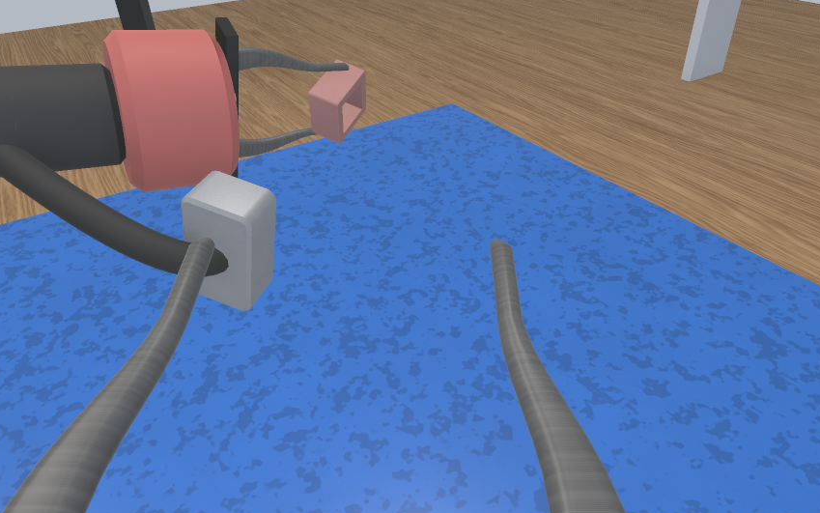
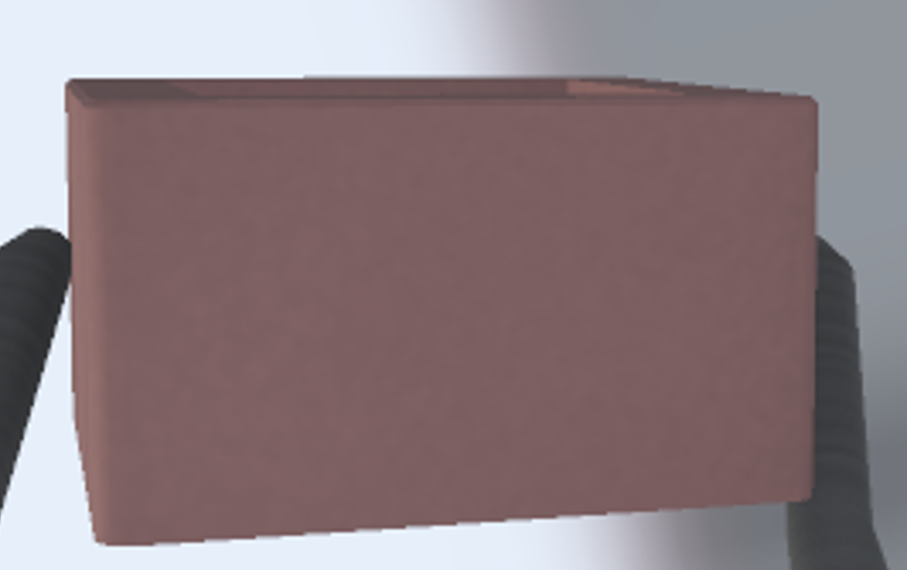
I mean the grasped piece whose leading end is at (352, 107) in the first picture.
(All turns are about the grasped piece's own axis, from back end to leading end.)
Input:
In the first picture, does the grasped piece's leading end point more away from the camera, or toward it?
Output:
Toward
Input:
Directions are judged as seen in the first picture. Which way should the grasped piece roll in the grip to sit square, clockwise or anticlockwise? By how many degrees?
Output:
Clockwise, 18°
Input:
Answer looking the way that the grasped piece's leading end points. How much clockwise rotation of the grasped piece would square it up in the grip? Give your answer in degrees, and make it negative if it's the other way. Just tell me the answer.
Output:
-18
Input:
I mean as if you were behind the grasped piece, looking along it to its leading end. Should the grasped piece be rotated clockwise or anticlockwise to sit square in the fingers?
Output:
Anticlockwise
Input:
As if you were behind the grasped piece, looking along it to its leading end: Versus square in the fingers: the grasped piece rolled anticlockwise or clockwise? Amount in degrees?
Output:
Clockwise, 18°
